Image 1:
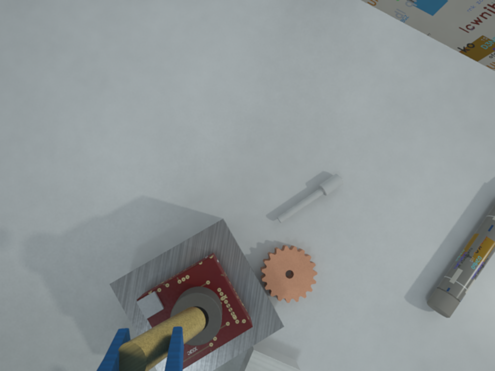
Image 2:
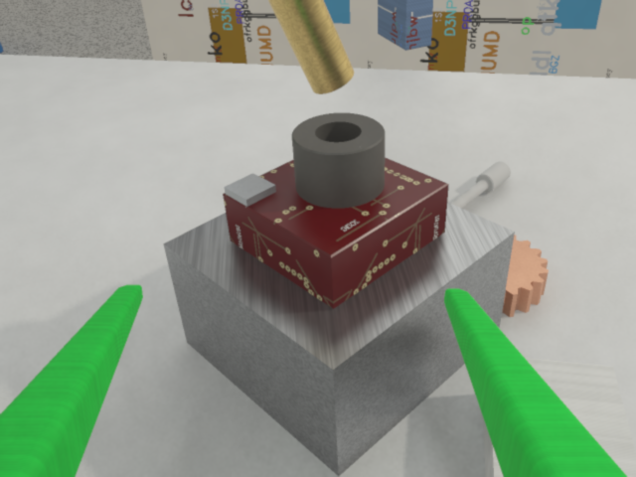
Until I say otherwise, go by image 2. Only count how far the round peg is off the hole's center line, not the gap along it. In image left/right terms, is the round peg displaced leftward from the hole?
Yes
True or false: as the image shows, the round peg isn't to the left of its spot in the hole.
False
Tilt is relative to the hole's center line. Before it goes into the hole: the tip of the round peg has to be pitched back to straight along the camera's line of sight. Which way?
Toward the lens
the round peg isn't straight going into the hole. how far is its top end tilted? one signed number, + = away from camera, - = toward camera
-7°
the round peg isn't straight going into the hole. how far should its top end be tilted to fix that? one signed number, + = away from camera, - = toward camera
+7°
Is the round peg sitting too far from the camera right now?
Yes
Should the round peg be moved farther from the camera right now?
No
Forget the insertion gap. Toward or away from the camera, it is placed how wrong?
Too far away from the camera
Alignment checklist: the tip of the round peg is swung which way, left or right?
right
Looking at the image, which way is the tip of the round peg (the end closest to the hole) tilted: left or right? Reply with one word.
right
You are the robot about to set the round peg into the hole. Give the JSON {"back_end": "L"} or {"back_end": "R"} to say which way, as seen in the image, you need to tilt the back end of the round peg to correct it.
{"back_end": "R"}
